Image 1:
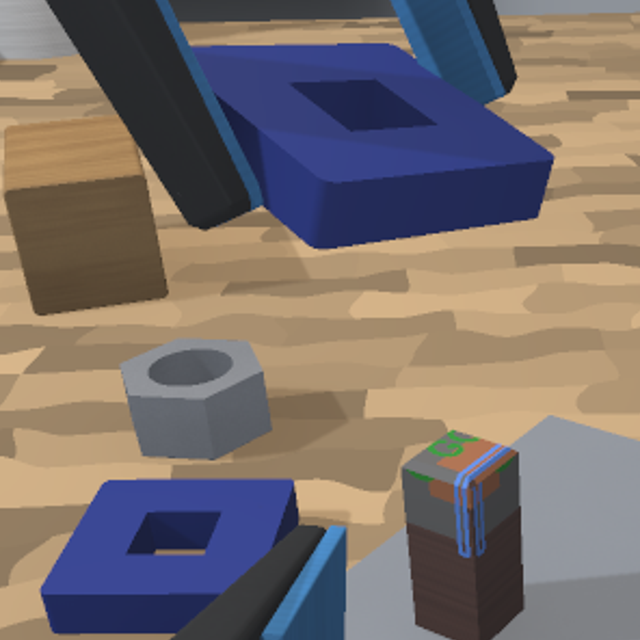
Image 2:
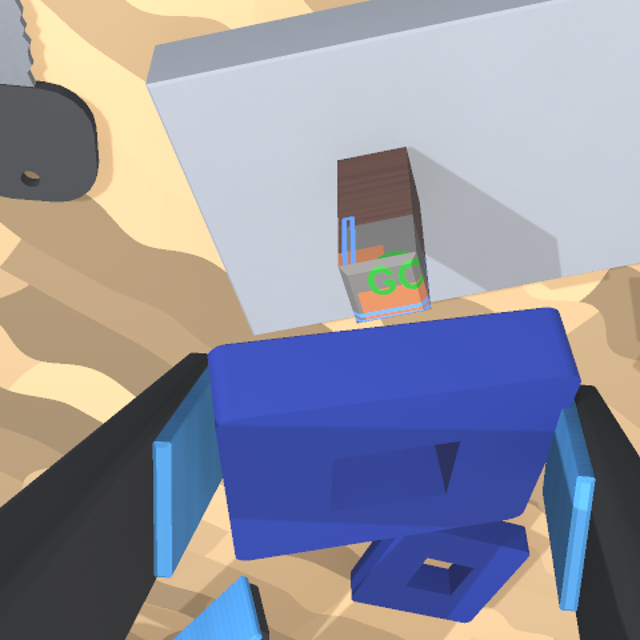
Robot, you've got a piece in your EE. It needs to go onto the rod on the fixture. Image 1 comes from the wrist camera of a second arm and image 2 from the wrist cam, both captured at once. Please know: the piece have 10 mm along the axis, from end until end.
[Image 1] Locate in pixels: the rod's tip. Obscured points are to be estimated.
(459, 452)
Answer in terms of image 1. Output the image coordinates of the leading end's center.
(352, 166)
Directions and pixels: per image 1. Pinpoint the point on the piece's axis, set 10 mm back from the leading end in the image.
(363, 104)
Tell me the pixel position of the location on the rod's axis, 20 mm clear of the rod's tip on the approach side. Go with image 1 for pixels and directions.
(452, 342)
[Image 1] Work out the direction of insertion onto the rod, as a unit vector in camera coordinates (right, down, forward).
[0.01, 0.84, 0.55]
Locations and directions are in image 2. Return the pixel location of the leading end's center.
(379, 410)
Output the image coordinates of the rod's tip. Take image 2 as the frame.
(386, 293)
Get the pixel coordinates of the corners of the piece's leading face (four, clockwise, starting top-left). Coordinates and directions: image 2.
(205, 345), (562, 303), (505, 458), (229, 498)
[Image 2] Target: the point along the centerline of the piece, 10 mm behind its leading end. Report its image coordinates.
(393, 477)
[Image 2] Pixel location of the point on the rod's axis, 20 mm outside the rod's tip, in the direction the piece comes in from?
(390, 373)
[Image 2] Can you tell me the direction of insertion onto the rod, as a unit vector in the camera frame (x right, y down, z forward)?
[-0.08, -0.69, 0.72]
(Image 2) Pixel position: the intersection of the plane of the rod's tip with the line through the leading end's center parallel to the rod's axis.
(370, 212)
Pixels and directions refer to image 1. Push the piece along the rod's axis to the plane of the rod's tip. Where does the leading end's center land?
(379, 422)
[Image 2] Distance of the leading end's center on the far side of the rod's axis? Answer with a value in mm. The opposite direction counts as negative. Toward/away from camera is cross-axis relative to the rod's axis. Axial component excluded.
-17.9
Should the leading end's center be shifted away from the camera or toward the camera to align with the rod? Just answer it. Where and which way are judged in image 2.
Away
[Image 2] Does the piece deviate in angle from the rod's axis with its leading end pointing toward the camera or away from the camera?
Toward
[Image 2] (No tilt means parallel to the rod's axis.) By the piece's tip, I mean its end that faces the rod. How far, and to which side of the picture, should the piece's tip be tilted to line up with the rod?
8° to the right
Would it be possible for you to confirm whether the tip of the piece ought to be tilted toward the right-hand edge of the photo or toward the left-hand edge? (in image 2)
It ought to be tilted toward the right-hand edge.
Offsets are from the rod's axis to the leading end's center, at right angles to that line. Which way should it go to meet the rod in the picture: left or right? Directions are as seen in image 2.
Right
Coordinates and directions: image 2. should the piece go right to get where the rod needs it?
yes
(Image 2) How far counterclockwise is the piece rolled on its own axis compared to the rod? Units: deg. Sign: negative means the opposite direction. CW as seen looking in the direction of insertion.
-15
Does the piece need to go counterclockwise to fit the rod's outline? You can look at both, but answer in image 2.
Yes
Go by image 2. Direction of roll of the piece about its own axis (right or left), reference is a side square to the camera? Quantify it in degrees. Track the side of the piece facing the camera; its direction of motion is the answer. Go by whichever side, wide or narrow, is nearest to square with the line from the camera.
Right, 9 degrees
